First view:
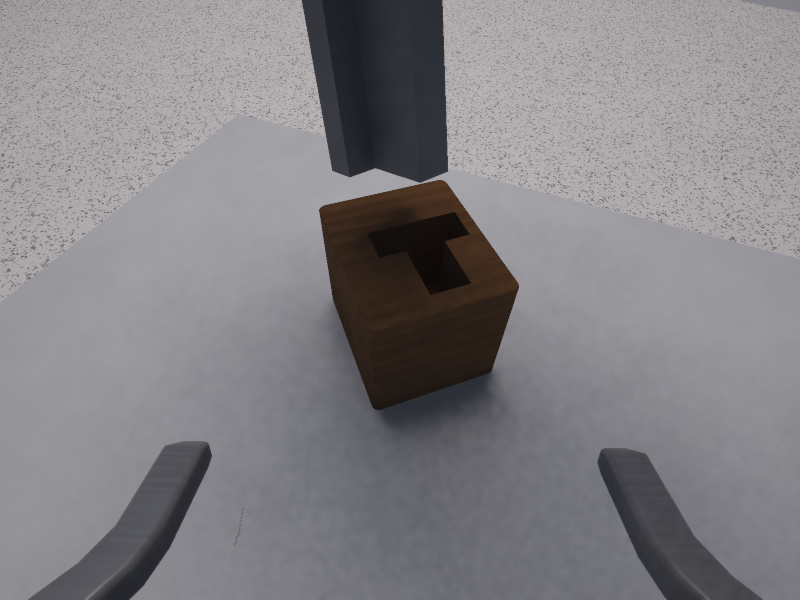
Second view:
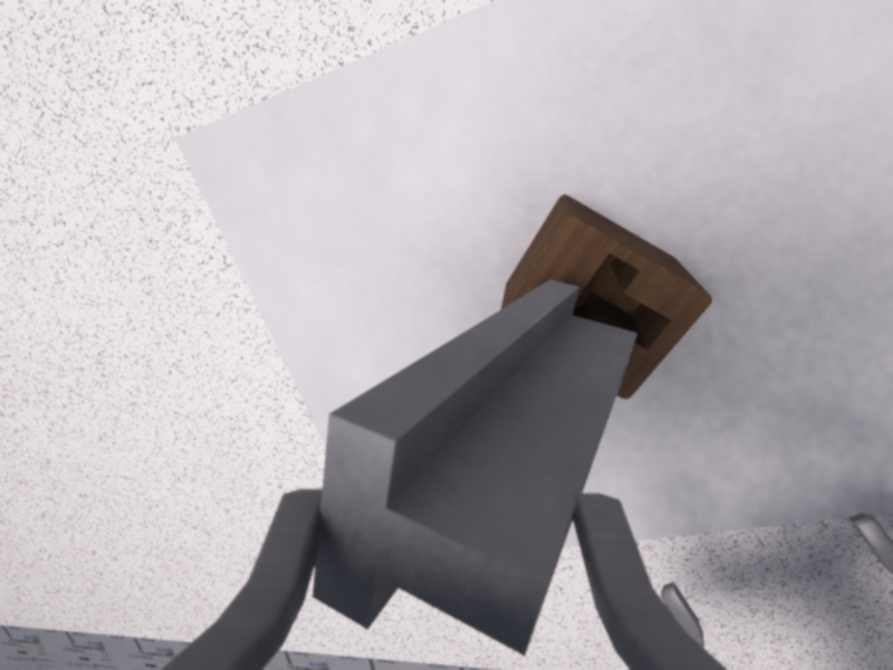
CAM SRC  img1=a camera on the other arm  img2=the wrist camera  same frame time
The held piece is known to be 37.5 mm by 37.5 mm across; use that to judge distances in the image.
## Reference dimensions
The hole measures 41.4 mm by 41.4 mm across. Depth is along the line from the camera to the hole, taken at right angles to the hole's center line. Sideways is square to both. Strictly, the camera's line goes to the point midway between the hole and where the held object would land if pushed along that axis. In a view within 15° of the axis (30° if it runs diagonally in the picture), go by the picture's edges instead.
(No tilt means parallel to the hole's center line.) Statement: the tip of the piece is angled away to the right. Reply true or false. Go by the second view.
true
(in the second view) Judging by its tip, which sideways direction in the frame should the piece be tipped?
Left
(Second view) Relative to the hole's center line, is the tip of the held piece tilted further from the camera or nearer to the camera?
Further
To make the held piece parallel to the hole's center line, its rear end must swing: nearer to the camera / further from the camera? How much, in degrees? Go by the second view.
13° further
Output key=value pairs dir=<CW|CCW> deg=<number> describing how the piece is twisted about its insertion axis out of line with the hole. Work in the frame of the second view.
dir=CCW deg=20
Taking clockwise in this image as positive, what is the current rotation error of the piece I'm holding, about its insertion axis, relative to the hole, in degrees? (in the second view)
-20°
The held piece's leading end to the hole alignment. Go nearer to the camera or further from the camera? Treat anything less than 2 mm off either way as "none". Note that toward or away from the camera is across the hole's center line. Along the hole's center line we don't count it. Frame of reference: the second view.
Further
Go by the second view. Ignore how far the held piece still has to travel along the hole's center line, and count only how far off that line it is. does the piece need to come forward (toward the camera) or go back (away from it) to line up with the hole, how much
back, 8.6 mm
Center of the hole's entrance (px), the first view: (430, 253)
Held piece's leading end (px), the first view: (400, 166)
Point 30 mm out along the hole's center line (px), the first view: (435, 195)
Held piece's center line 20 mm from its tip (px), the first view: (395, 111)
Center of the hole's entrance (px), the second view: (620, 313)
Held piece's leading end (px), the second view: (584, 335)
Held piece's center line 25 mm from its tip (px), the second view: (572, 352)
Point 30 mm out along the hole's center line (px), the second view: (631, 340)
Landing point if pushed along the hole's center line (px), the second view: (579, 307)
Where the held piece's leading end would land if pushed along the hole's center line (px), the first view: (399, 230)
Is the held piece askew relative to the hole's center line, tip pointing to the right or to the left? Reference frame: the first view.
Right
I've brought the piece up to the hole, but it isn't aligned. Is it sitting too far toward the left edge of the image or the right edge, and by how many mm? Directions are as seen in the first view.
The left edge, 13.6 mm
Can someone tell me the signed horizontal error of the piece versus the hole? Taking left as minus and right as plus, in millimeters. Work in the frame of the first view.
-13.6 mm
